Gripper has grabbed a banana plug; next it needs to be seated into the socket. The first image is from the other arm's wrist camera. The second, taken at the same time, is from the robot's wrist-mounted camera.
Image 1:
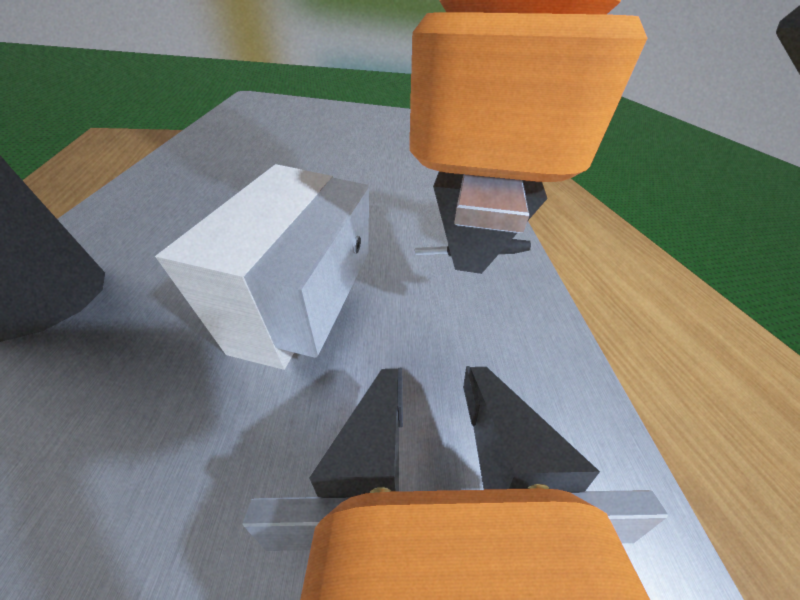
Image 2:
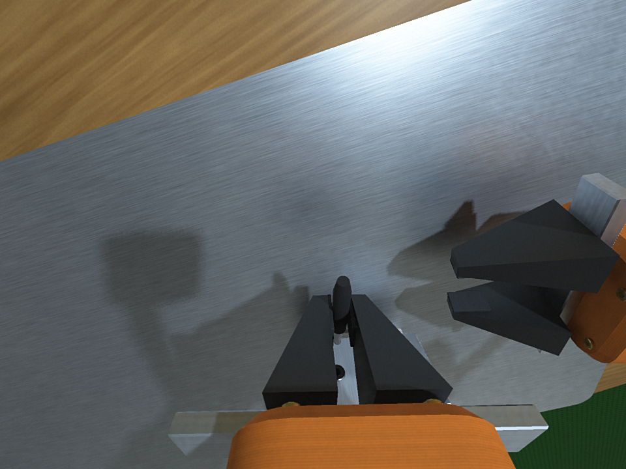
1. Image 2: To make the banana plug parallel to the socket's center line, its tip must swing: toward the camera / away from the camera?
Toward
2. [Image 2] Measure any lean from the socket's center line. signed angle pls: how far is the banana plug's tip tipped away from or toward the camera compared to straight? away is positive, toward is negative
+18°
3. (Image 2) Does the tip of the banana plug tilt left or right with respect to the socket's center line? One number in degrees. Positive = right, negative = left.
-2
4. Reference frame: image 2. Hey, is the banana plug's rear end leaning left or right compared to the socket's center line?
Right
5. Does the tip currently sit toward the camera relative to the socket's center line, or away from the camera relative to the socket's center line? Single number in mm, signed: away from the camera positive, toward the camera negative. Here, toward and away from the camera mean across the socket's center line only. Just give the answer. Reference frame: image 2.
-3.6
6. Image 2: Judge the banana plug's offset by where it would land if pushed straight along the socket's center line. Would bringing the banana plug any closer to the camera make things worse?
Yes
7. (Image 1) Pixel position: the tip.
[414, 251]
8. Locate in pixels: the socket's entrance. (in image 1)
[358, 245]
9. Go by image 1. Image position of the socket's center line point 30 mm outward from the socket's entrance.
[411, 256]
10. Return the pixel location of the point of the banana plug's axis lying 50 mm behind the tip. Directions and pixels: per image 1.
[514, 246]
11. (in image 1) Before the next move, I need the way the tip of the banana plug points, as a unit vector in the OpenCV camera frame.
[-0.96, 0.00, 0.28]
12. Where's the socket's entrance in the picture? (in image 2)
[336, 371]
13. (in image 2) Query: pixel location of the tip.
[337, 341]
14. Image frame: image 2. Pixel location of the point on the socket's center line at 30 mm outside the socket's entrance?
[337, 337]
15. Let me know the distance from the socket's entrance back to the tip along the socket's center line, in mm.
31.4 mm
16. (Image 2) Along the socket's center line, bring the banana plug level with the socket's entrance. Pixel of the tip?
[336, 377]
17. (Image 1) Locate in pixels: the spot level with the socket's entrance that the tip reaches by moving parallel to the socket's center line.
[358, 239]
